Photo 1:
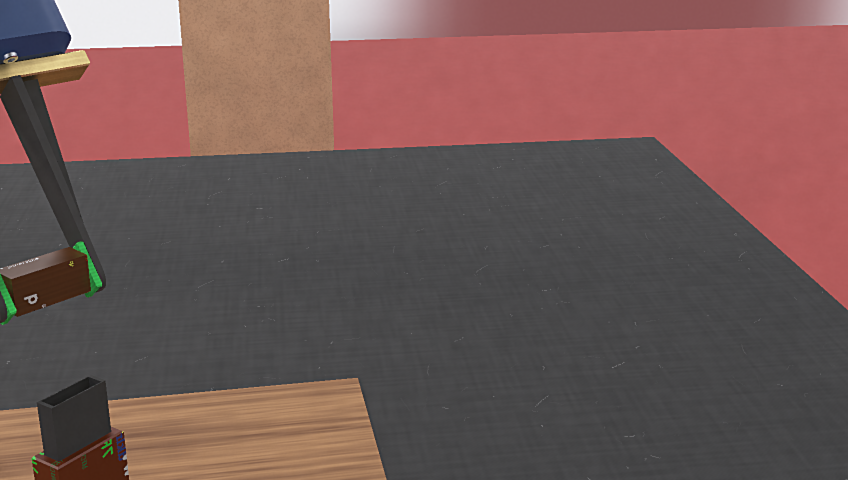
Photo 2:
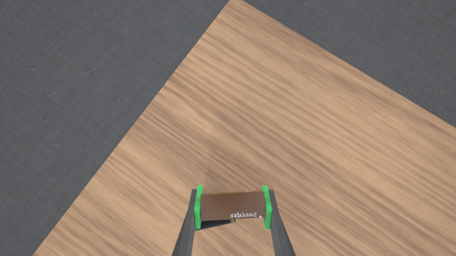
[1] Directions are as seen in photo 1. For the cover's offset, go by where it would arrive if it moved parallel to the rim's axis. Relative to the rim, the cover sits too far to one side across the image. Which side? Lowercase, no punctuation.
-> left
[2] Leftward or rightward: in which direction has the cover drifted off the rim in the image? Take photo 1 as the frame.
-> Leftward
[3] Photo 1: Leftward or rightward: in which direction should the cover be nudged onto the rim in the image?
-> Rightward
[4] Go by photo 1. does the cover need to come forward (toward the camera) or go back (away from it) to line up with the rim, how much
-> back, 17 mm
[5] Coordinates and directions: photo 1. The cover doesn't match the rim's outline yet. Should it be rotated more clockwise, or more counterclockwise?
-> It should be rotated more counterclockwise.
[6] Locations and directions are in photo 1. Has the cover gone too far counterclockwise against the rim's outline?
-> No
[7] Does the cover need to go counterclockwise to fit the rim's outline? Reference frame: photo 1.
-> Yes
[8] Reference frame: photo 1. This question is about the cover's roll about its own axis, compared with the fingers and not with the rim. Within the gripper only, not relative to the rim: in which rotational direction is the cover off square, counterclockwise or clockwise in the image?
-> Counterclockwise
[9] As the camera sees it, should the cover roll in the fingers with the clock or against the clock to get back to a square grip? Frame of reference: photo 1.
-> with the clock
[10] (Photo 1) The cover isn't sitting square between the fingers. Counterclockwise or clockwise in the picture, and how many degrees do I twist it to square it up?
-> Clockwise, 3°
